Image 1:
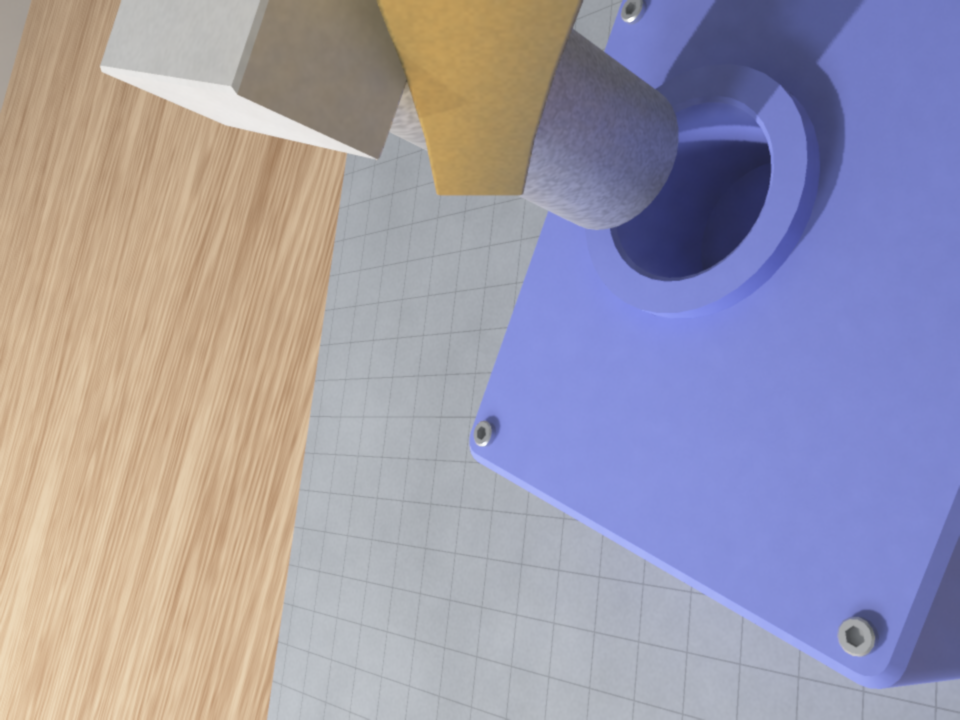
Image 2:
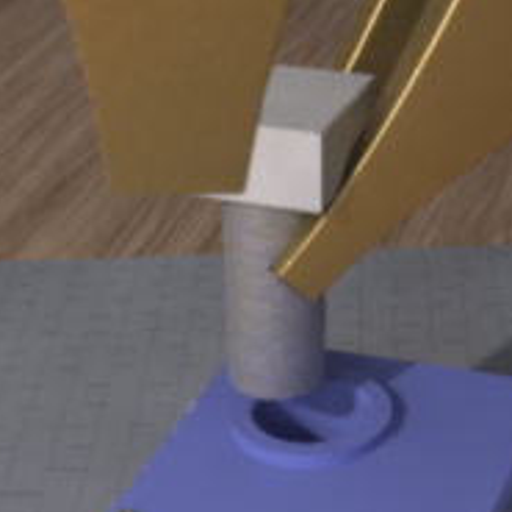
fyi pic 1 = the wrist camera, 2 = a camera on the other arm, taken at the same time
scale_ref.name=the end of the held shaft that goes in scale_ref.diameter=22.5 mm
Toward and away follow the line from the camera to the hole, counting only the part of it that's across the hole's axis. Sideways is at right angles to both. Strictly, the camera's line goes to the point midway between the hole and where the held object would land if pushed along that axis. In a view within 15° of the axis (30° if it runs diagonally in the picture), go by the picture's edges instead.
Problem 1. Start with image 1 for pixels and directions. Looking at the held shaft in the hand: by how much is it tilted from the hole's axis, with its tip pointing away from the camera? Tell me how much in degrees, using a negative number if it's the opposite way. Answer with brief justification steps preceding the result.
Tip at (613, 157)
30 mm back along its center line: (473, 72)
If it were straight, that would be at (467, 76)
The difference has a component of 3.4 px toward the camera
At about 4.63 px/mm, that's 3.4 / 4.63 = 0.7 mm
Its tail end leans asin(0.7 / 30) = 1° that way, so its tip points away from the camera
=> 1
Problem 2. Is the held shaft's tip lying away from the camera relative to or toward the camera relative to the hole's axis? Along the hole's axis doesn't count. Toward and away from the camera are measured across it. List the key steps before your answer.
Image 1: tip at (613, 157), hole at (684, 188)
Image 2: tip at (276, 373), hole at (310, 409)
Let g be the gap along the axis, d the offset away from image 1's camera, and s the offset downward in image 1
s ≈ 1.2 mm
In image 1 it looks 11.5 mm out along the axis: 0.64 g + 0.77 d = 11.5
In image 2 it looks -7.7 mm across the axis (right is positive): -0.81 d - 0.59 s = -7.7
Solving: g = 7.6 mm, d = 8.6 mm
=> Away
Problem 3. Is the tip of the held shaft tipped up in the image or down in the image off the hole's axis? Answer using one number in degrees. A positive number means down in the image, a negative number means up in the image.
1
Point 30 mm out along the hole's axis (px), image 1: (550, 112)
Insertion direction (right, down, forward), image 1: [0.71, 0.19, 0.67]
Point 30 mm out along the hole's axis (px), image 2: (306, 295)
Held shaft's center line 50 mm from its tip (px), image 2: (273, 172)
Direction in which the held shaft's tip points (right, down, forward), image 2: [0.05, 0.80, 0.59]
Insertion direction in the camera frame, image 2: [0.09, 0.80, 0.59]
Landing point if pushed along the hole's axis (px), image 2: (277, 400)
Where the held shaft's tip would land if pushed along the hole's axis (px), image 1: (643, 173)
